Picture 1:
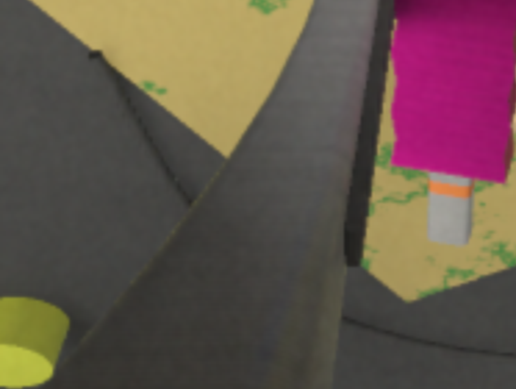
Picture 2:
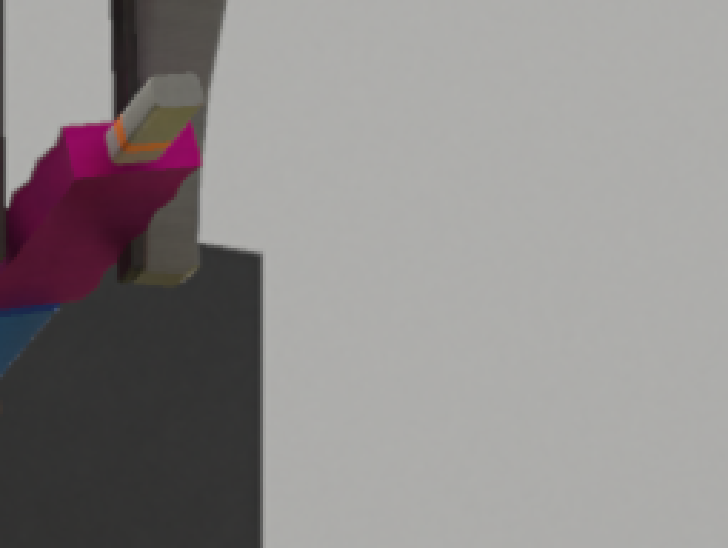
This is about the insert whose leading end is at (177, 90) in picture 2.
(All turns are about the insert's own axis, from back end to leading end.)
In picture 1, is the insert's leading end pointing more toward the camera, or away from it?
Away

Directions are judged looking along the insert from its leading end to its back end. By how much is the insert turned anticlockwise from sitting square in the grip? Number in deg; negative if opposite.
12

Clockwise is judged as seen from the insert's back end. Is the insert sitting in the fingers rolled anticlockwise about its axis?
No

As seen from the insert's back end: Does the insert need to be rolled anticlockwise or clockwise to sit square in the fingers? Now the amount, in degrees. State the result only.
12° anticlockwise
